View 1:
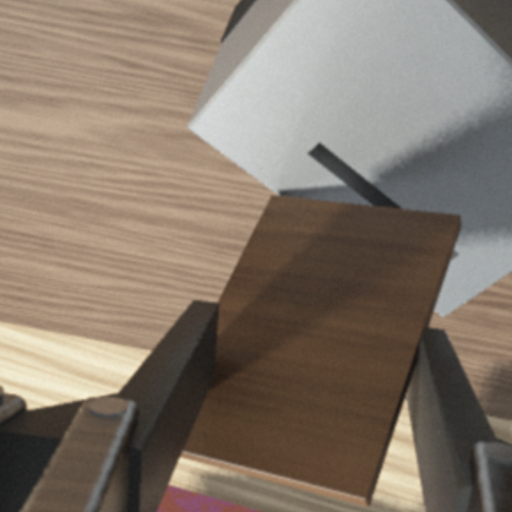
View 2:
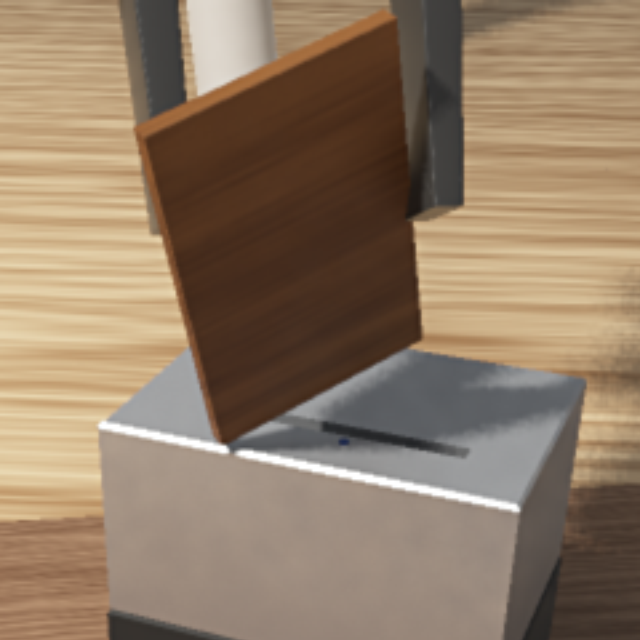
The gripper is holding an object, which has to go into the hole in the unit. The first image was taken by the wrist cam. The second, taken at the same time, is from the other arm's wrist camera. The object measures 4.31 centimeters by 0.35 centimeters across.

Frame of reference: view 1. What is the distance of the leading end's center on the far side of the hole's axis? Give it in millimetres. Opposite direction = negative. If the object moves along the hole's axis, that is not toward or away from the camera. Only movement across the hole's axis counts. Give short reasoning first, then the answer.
View 1: leading end at [363, 209], hole at [386, 206]
View 2: leading end at [319, 388], hole at [352, 431]
Let g be the gap along the axis, d the offset away from view 1's camera, and s the offset to the right in view 1
s ≈ -5.2 mm
In view 1 it looks 0.9 mm out along the axis: 0.59 g + 0.81 d + 0.02 s = 0.9
In view 2 it looks 7.6 mm out along the axis: 0.89 g - 0.41 d + 0.17 s = 7.6
Solving: g = 7.6 mm, d = -4.3 mm
Answer: -4.3
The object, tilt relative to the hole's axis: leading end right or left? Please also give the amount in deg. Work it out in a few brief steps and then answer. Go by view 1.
Leading end at [363, 209]
50 mm back along its center line: [278, 411]
If it were straight, that would be at [346, 387]
The difference has a component of 70.1 px left
At about 5.69 px/mm, that's 70.1 / 5.69 = 12.3 mm
Its rear end leans asin(12.3 / 50) = 14° that way, so its leading end points right
Answer: 14° right
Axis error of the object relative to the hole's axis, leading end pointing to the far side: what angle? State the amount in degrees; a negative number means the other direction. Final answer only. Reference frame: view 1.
-14
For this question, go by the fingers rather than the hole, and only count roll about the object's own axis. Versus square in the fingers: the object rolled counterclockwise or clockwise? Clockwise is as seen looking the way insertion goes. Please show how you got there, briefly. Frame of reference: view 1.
Across its leading end, its midline runs from [273, 199] to [461, 220]
Square in the fingers, that would run from [269, 179] to [459, 240]
So it's rolled about 18° counterclockwise
Answer: counterclockwise
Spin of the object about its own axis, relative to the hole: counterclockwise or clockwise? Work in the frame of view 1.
counterclockwise
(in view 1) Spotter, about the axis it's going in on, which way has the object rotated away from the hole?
Counterclockwise
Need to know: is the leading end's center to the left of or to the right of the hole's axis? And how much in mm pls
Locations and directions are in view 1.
5.2 mm left
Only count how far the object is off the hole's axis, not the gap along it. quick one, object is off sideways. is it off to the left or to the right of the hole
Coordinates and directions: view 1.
to the left
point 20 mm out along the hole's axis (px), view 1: [383, 264]
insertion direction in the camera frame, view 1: [0.09, -0.70, 0.71]
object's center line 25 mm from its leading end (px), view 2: [301, 277]
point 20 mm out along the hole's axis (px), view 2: [358, 328]
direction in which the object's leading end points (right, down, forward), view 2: [0.15, 0.59, 0.79]
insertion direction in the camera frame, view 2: [-0.01, 0.82, 0.58]
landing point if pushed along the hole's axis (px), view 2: [318, 425]
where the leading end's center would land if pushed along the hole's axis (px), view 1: [364, 189]
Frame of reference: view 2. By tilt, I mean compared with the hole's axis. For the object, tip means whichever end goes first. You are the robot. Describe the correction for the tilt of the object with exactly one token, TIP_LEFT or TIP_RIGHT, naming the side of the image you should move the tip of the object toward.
TIP_LEFT
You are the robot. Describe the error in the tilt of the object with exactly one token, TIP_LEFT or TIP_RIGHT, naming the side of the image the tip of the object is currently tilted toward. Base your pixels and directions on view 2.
TIP_RIGHT
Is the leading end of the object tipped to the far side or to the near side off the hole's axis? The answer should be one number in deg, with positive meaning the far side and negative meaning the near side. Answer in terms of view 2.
18
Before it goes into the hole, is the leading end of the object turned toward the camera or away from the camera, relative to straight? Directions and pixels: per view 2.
away
